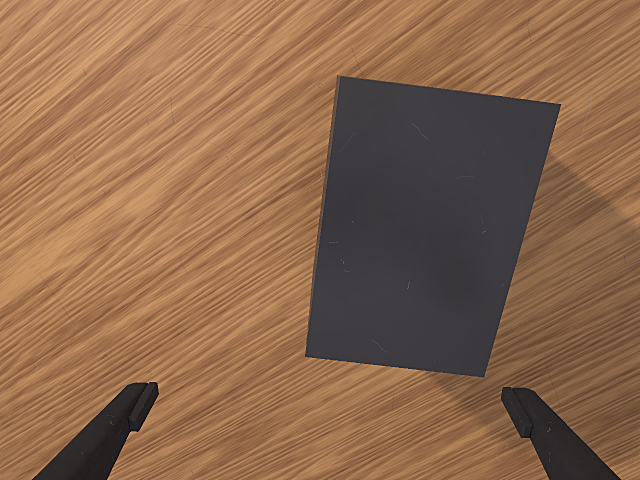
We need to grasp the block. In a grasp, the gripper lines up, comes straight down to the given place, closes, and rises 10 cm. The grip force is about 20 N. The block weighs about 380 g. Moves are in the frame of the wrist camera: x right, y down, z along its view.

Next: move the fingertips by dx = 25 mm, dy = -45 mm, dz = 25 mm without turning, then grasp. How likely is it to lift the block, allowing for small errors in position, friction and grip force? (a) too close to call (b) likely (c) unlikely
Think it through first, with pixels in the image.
Open fingertips: (260, 228) and (548, 230)
Their height above the table: 64 mm
Way in: clear.
The fingers overlap it by 11 mm from their tips.
Width at the pads: 61 mm
Once gripped, the pads press on it about 5° from head-on.
Weight: about 380 g
Center of mass: (402, 209), 3 mm horizontally from the middle of where it's gripped
The pads can hold that.
Answer: b

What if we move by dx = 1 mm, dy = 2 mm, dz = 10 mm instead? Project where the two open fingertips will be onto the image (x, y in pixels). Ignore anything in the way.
(172, 384) and (490, 388)

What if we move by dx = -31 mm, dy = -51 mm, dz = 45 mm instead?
(117, 215) and (370, 216)
